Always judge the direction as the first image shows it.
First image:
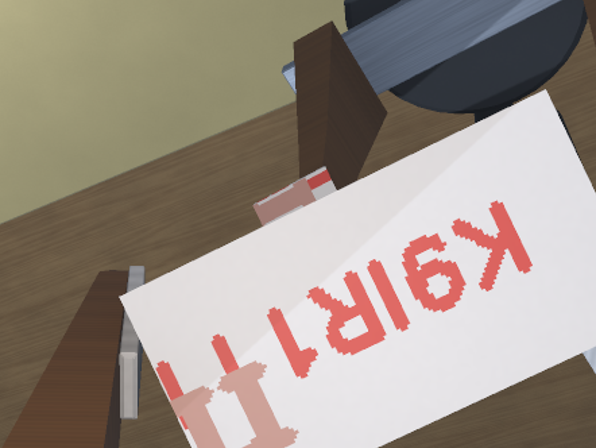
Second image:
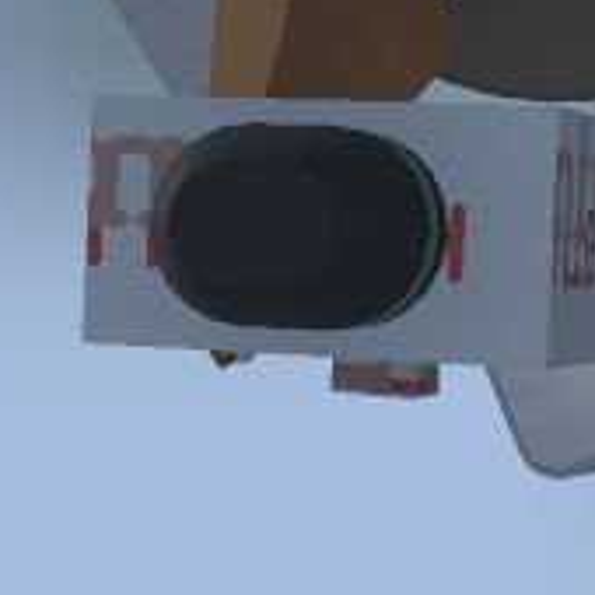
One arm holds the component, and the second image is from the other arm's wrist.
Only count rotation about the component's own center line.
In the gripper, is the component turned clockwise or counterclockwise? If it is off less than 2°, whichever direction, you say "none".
Counterclockwise
